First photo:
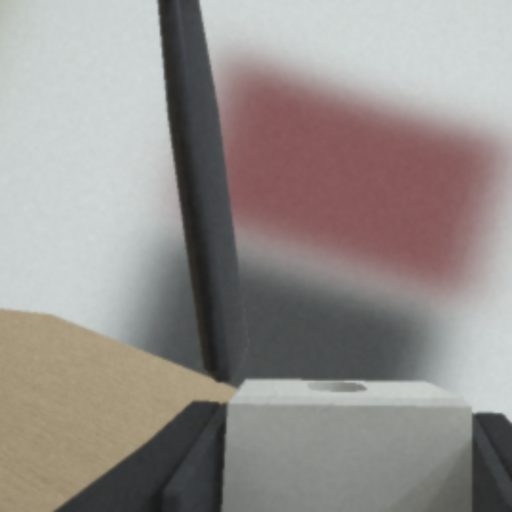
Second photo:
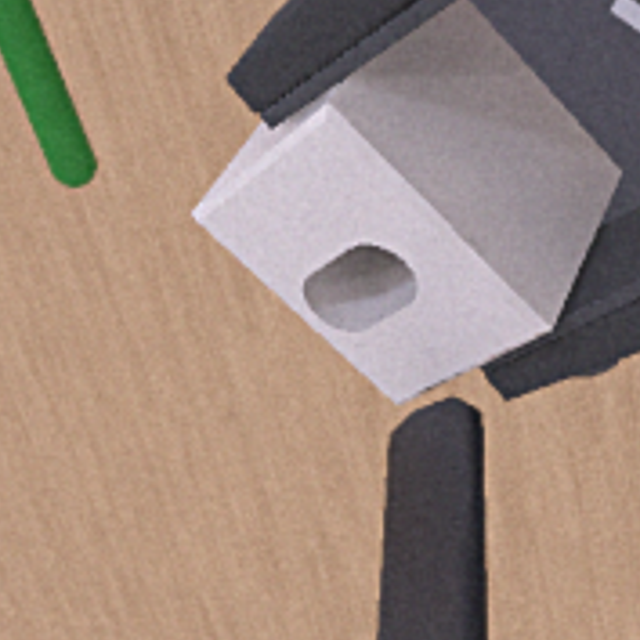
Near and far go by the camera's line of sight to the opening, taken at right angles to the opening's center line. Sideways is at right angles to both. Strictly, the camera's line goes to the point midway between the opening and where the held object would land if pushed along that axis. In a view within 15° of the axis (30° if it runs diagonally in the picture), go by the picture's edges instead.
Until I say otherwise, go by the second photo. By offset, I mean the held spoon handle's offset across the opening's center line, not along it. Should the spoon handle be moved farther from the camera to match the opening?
No

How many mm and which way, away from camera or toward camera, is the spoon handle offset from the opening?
13.5 mm away from the camera.

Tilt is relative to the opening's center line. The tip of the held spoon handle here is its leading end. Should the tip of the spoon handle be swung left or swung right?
It should be swung right.

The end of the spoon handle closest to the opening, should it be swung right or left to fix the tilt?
It should be swung right.

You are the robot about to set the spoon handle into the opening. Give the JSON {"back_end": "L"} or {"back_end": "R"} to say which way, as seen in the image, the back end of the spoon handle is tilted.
{"back_end": "R"}

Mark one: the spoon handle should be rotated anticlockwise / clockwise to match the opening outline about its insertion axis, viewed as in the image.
anticlockwise

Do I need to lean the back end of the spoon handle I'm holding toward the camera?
No.

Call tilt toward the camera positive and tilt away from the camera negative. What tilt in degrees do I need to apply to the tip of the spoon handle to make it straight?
+15°

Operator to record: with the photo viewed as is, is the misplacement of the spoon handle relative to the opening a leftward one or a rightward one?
Rightward

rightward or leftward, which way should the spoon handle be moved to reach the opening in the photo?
leftward
